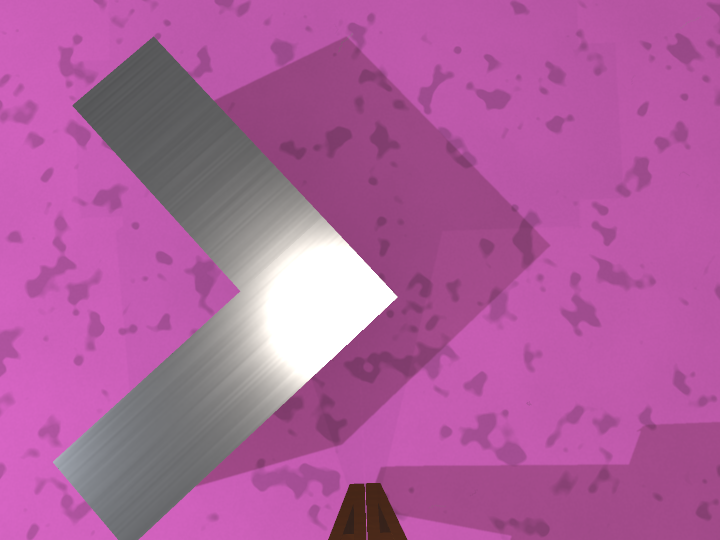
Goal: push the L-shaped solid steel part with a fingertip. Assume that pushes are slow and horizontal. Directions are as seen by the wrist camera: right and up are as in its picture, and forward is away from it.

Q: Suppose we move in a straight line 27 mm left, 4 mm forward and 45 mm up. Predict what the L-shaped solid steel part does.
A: It slides along with almost no turn.

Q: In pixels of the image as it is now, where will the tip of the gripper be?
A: [262, 320]

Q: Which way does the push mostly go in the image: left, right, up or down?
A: up
